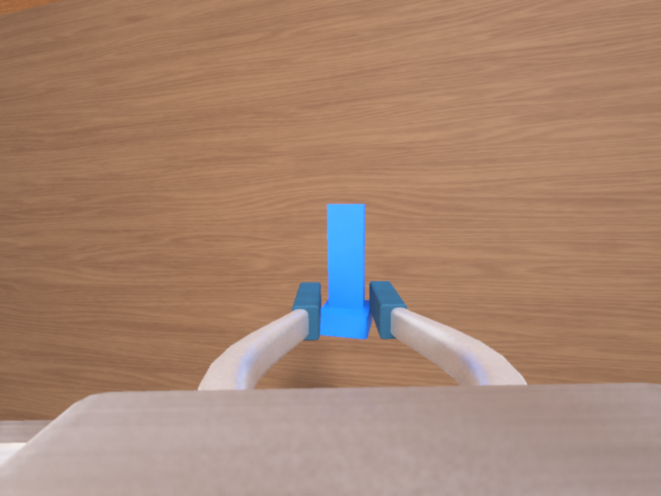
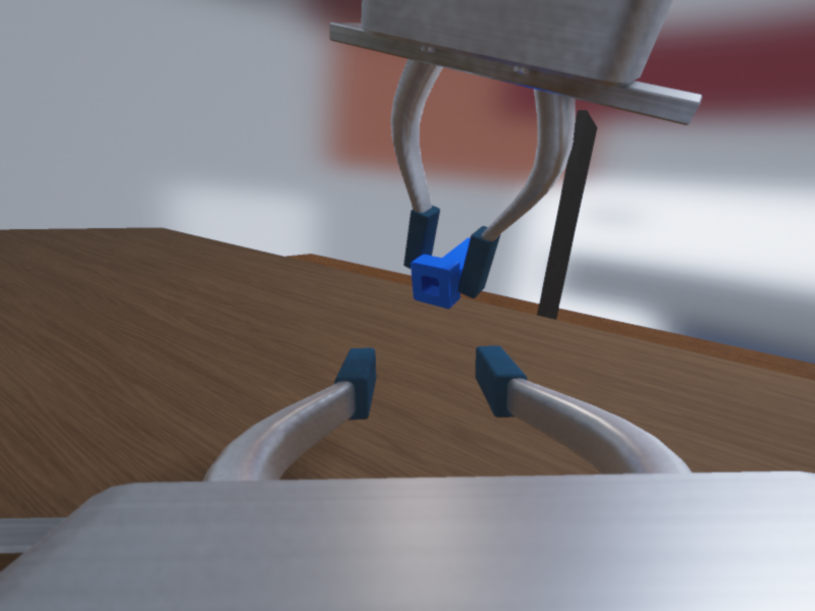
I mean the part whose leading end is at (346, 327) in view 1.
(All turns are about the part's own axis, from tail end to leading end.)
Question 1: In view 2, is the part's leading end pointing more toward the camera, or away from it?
Toward

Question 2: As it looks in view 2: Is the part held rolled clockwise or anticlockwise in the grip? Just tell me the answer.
Anticlockwise
